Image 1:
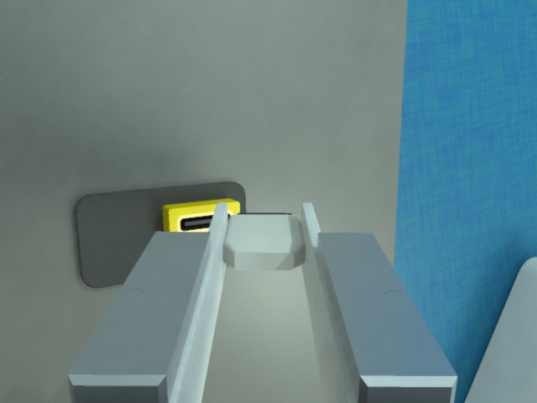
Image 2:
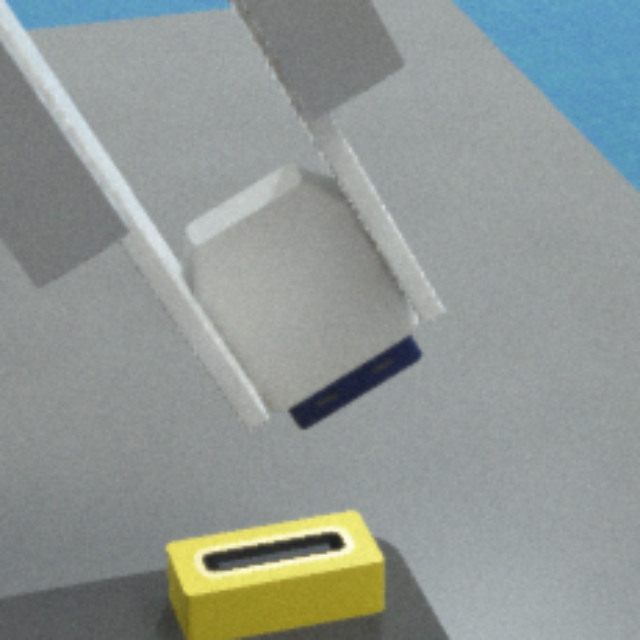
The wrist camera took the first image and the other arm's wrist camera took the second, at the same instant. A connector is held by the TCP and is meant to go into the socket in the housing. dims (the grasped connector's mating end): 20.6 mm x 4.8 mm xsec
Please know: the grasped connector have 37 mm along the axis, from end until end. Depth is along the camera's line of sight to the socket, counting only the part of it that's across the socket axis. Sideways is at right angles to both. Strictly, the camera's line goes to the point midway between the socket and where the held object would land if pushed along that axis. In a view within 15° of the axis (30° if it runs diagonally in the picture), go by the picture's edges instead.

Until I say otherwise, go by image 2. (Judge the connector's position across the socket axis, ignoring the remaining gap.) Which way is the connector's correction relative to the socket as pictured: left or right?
Left
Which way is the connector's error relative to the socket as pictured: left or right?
Right
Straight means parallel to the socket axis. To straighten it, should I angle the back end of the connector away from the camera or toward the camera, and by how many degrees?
Away from the camera, 14.4 degrees
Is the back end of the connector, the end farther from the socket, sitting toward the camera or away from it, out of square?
Toward the camera
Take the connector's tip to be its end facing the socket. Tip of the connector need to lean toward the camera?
Yes
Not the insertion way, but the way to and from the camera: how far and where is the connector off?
8 mm too far from the camera
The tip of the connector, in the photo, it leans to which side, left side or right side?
right
